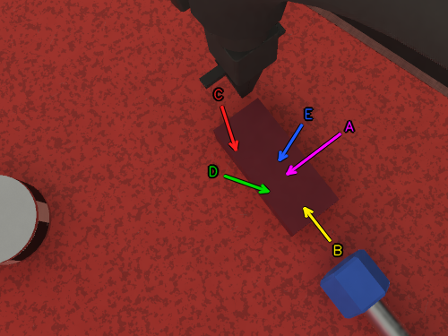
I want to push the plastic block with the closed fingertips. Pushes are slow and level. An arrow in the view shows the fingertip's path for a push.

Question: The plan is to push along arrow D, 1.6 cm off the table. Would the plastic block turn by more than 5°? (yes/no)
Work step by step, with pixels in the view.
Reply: The push goes from [225, 176] to [267, 191].
In the view, it goes mostly right.
The center of mass is at [274, 167].
The push's line passes below the center of mass.
Pushing right, below the center of mass, turns it counterclockwise.
Answer: yes
